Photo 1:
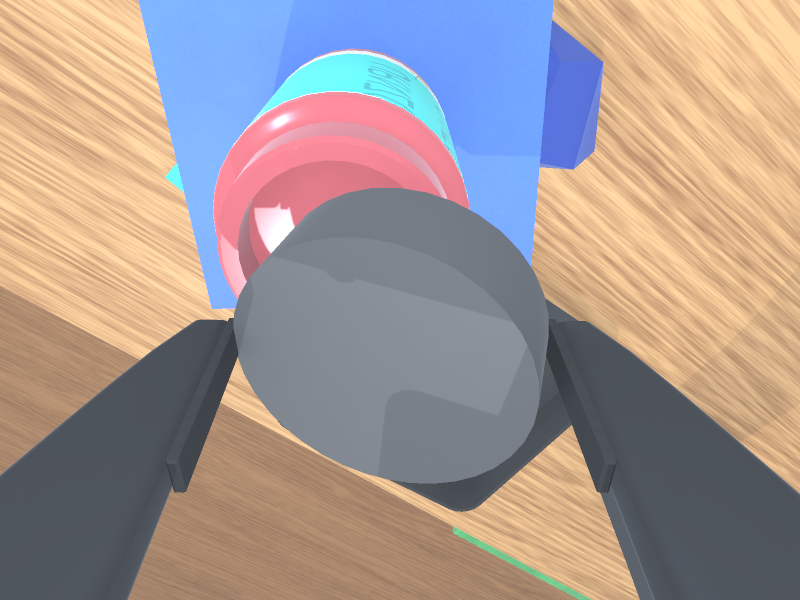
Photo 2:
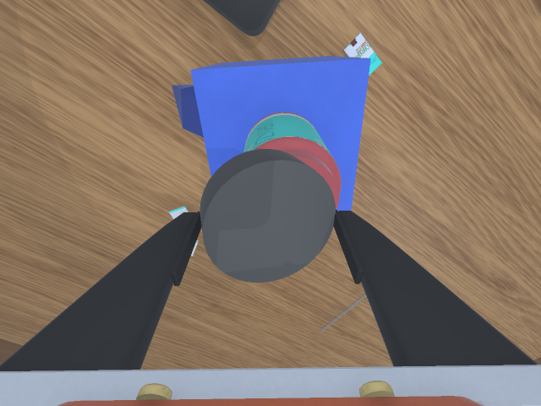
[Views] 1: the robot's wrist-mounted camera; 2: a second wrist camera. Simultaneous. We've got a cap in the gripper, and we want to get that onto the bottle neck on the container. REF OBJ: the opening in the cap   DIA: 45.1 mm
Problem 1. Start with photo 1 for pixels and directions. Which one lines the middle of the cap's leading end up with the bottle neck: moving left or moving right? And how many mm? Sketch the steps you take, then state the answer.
Leading end at [405, 316], bottle neck at [337, 256]
Gap along the axis ≈ 12.1 mm
Pushed straight on, it lands at [404, 282]
Its miss has a component of 69.5 px right
Scale that way ≈ 5.31 px/mm
Offset = 69.5 / 5.31 = 13.1 mm
Answer: Left, 13.1 mm
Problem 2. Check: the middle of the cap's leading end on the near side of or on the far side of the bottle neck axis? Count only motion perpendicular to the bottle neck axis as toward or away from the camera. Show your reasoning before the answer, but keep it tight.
Photo 1: leading end at [405, 316], bottle neck at [337, 256]
Photo 2: leading end at [261, 208], bottle neck at [290, 203]
Let g be the gap along the axis, d the offset away from photo 1's camera, and s the offset to the right in photo 1
s ≈ 13.1 mm
In photo 1 it looks 7.9 mm out along the axis: 0.46 g + 0.88 d - 0.12 s = 7.9
In photo 2 it looks 0.0 mm out along the axis: 0.52 g - 0.83 d - 0.2 s = 0.0
Solving: g = 12.1 mm, d = 4.4 mm
Answer: Far side
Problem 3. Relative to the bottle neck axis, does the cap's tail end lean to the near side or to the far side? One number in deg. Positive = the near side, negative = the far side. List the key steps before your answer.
Leading end at [405, 316]
10 mm back along its center line: [388, 352]
If it were straight, that would be at [407, 350]
The difference has a component of 5.6 px to the far side
At about 5.11 px/mm, that's 5.6 / 5.11 = 1.1 mm
Its tail end leans asin(1.1 / 10) = 6° that way, so its leading end points to the near side
Answer: -6
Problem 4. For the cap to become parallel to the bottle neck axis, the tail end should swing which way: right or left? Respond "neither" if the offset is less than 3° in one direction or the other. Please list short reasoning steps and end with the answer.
Leading end at [405, 316]
10 mm back along its center line: [388, 352]
If it were straight, that would be at [407, 350]
The difference has a component of 17.6 px left
At about 6.26 px/mm, that's 17.6 / 6.26 = 2.8 mm
Its tail end leans asin(2.8 / 10) = 16° that way, so its leading end points right
Answer: Right
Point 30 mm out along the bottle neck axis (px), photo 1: [319, 351]
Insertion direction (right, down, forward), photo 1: [-0.01, -0.51, 0.86]
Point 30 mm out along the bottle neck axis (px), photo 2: [297, 247]
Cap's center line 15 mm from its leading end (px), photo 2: [273, 226]
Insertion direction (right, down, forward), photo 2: [-0.01, -0.51, 0.86]
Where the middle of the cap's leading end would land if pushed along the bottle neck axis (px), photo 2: [262, 193]
